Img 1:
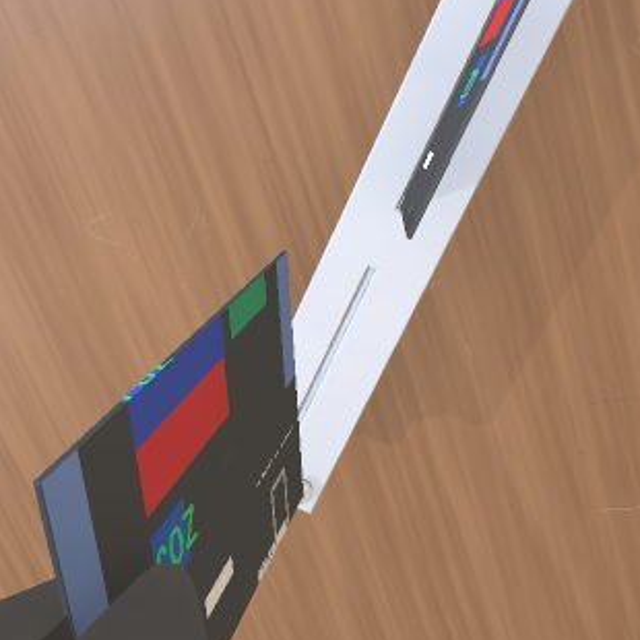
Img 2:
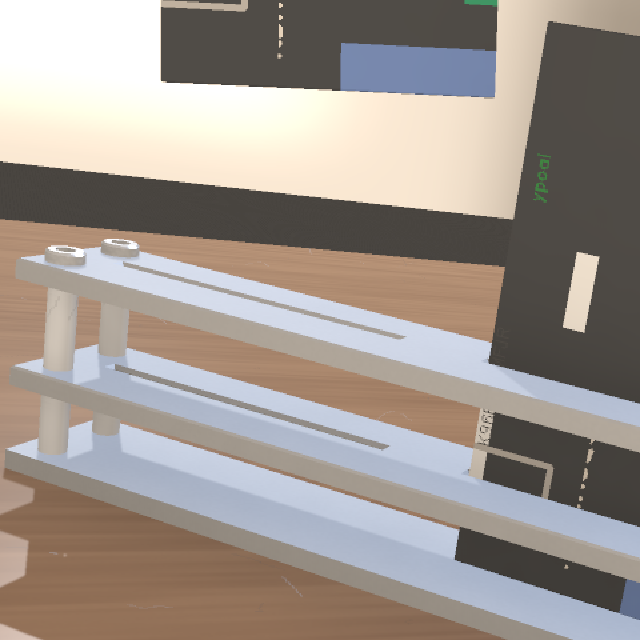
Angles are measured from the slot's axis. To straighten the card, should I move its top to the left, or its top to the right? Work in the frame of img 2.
Top to the right
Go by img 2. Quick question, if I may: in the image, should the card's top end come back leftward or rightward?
It should come back 6° rightward.
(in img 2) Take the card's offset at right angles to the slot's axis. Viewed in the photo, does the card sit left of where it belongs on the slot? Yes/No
No
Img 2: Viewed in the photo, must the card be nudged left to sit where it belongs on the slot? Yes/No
Yes
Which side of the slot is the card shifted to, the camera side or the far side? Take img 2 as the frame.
The far side, 3.1 mm.
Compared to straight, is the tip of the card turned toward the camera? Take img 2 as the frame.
Yes
